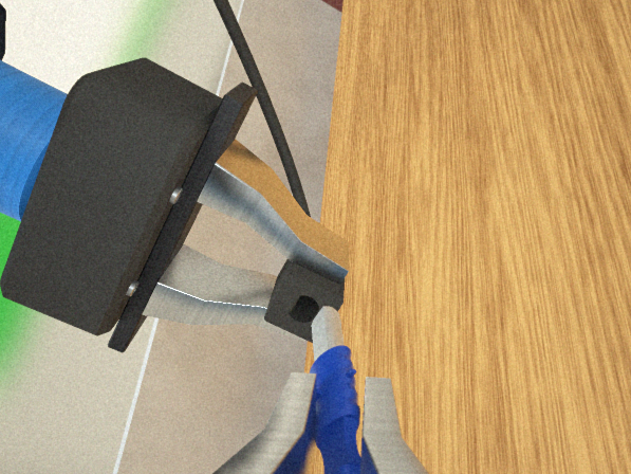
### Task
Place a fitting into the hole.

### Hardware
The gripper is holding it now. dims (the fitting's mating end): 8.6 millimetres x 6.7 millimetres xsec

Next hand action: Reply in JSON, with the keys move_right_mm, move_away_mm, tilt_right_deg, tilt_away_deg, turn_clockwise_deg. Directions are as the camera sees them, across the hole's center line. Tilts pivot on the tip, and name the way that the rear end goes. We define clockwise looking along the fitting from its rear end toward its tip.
{"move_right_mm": -6.3, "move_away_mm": 7.6, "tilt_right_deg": -11, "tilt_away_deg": -12, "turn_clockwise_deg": 0}
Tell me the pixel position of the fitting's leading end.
(324, 314)
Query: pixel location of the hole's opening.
(303, 310)
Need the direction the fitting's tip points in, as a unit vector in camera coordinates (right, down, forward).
[-0.14, -0.55, 0.82]
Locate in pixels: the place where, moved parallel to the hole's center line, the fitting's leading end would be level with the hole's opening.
(327, 291)
